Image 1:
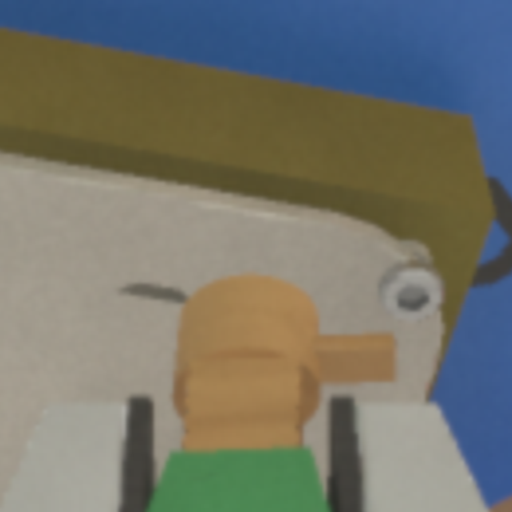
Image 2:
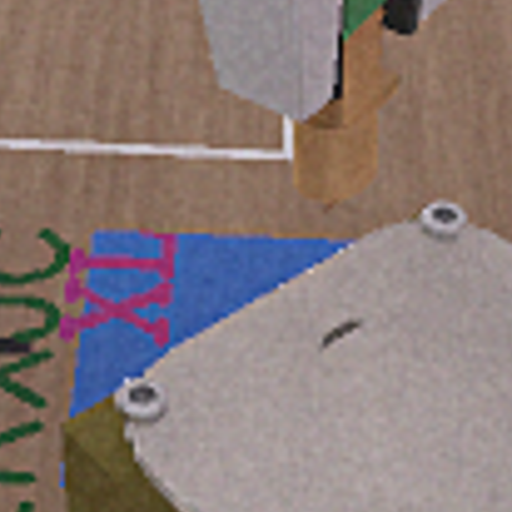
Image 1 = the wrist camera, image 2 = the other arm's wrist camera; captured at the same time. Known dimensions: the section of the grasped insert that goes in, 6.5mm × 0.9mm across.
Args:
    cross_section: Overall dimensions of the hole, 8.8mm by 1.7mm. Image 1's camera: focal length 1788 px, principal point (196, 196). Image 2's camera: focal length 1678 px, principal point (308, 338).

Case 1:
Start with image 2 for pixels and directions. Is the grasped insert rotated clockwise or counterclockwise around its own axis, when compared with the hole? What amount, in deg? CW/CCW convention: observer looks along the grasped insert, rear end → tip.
Counterclockwise, 16°

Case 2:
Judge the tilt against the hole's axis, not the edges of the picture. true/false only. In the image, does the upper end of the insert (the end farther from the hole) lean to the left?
true

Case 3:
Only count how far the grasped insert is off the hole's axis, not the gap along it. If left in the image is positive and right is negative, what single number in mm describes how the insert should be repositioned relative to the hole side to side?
-2 mm

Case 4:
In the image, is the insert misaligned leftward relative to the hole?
Yes

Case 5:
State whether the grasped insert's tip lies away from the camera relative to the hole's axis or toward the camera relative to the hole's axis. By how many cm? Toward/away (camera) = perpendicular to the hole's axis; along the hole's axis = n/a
Away, 1.2 cm

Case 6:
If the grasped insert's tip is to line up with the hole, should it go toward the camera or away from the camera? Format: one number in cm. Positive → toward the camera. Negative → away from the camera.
1.2
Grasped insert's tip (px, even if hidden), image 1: (249, 293)
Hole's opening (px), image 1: (157, 292)
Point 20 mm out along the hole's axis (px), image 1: (151, 418)
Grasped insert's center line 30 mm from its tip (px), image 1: (243, 495)
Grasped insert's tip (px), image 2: (335, 199)
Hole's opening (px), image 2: (340, 331)
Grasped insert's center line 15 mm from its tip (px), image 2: (335, 108)
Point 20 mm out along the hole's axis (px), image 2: (352, 217)
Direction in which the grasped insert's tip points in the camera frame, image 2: [0.01, 0.69, 0.72]
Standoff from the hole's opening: 1.2 cm
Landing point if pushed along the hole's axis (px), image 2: (329, 265)
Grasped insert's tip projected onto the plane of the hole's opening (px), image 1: (247, 223)
